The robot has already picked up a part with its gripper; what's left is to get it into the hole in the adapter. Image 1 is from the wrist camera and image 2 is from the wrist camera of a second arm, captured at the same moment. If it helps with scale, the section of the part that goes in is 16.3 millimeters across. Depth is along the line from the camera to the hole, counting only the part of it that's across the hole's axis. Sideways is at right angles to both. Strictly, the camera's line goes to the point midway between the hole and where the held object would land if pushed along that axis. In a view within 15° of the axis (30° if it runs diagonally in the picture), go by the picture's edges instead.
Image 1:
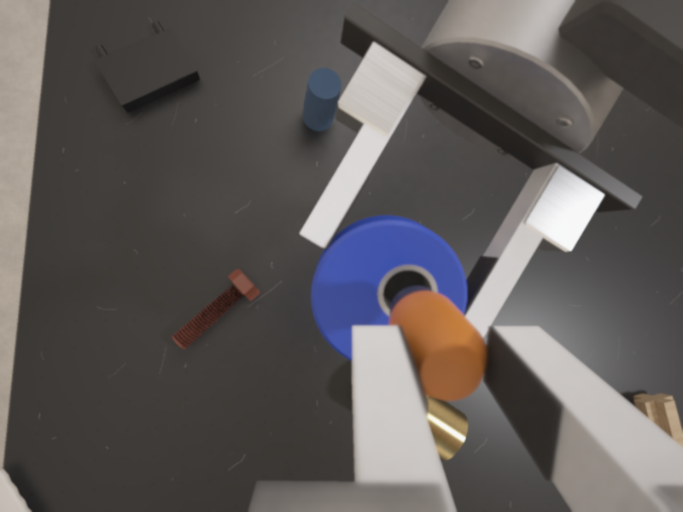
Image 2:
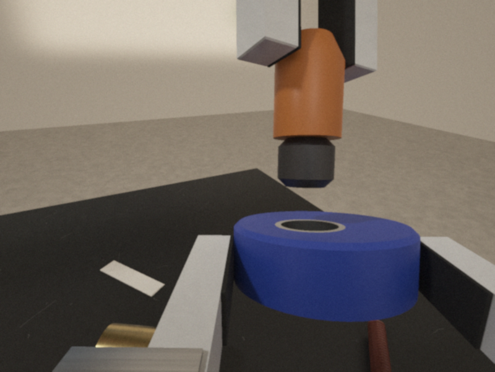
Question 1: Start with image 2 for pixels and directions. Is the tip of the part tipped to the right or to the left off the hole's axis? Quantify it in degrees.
1° left
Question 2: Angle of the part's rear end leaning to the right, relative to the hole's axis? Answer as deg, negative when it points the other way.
1
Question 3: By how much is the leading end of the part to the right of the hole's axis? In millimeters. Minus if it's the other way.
-1.5
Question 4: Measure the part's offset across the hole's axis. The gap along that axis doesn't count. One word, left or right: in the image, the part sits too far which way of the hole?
left
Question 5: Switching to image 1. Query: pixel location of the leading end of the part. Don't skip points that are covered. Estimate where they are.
[414, 309]
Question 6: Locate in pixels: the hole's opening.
[407, 293]
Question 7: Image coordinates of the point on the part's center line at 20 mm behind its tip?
[428, 333]
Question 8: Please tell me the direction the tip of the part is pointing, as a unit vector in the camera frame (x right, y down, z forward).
[0.01, -0.19, 0.98]
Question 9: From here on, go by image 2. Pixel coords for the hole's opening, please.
[309, 225]
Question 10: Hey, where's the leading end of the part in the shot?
[304, 186]
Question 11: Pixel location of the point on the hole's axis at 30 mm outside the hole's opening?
[311, 121]
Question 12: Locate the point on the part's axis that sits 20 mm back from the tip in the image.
[307, 117]
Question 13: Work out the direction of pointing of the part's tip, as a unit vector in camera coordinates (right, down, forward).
[-0.02, 1.00, 0.09]
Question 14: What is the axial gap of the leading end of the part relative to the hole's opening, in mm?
11.3
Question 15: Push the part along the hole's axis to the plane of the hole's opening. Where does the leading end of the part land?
[304, 224]
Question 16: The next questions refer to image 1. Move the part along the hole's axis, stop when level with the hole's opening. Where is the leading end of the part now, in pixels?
[409, 298]
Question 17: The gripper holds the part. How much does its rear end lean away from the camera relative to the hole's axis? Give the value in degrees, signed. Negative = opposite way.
-1
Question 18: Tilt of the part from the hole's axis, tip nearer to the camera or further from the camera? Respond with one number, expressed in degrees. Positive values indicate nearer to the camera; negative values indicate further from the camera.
-1
